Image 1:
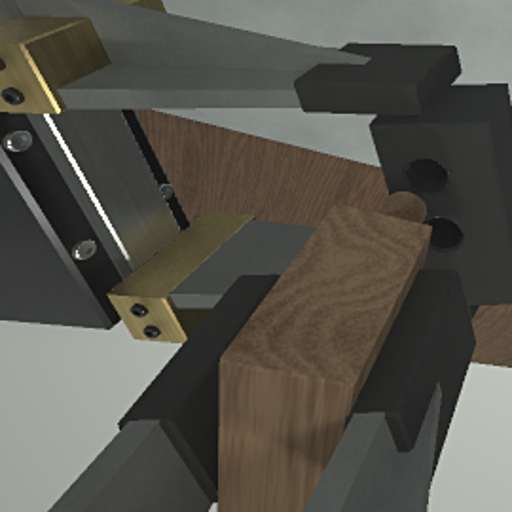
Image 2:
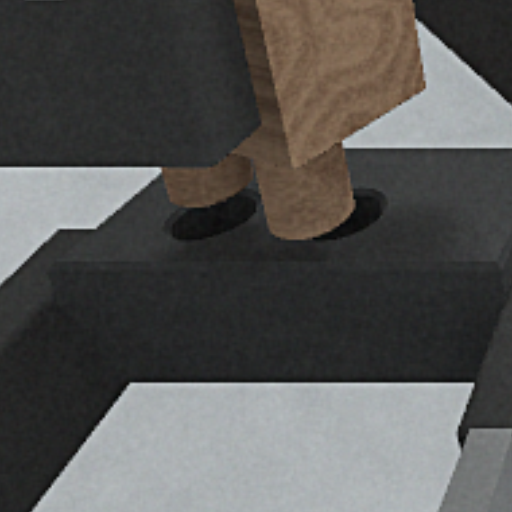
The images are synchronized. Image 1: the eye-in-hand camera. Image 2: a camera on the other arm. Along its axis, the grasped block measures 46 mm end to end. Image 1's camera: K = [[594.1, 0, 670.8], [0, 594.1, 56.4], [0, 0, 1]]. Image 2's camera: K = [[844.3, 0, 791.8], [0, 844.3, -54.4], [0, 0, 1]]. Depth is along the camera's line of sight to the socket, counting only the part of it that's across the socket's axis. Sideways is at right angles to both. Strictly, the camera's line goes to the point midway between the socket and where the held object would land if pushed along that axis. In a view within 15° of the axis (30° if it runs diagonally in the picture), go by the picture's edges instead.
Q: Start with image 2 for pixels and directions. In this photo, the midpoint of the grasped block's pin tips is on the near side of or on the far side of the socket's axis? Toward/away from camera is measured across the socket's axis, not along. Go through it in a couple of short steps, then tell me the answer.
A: Image 2: tip at (262, 203), socket at (277, 213)
Image 1: tip at (402, 233), socket at (434, 207)
Let g be the gap along the axis, d the offset away from image 2's camera, and s the offset to the right in image 2
s ≈ -1.3 mm
In image 2 it looks 1.7 mm out along the axis: 0.85 g + 0.52 d = 1.7
In image 1 it looks 7.4 mm out along the axis: 0.7 g - 0.67 d + 0.26 s = 7.4
Solving: g = 5.5 mm, d = -5.8 mm
Answer: near side

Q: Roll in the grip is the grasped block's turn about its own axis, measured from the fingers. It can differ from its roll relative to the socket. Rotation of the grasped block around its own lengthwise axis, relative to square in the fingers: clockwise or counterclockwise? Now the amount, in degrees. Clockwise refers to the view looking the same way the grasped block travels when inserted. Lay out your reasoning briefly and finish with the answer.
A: Across its tip, its midline runs from (228, 224) to (292, 183)
Square in the fingers, that would run from (240, 226) to (282, 182)
So it's rolled about 21° clockwise
Answer: 21° clockwise

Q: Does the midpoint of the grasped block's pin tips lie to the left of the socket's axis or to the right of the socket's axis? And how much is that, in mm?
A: 1.3 mm left

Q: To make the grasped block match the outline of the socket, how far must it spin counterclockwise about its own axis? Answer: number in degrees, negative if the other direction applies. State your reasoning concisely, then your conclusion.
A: Across its tip, its midline runs from (228, 224) to (292, 183)
Matched to the socket, that would run from (240, 226) to (282, 182)
So it's rolled about 21° clockwise
Answer: 21

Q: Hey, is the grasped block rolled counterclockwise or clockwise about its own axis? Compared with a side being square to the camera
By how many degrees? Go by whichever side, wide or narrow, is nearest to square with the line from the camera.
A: 33° counterclockwise
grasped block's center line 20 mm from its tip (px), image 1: (360, 309)
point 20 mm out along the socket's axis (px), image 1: (397, 276)
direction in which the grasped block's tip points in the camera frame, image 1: [-0.02, -0.44, 0.90]
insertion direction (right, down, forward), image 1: [0.00, -0.44, 0.90]
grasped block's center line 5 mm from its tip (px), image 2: (253, 167)
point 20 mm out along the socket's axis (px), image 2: (243, 72)
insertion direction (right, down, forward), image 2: [0.00, 0.94, 0.34]
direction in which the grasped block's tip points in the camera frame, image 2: [0.00, 0.94, 0.33]
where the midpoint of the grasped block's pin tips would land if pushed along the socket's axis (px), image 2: (271, 242)
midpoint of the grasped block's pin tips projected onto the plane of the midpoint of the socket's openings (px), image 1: (412, 216)
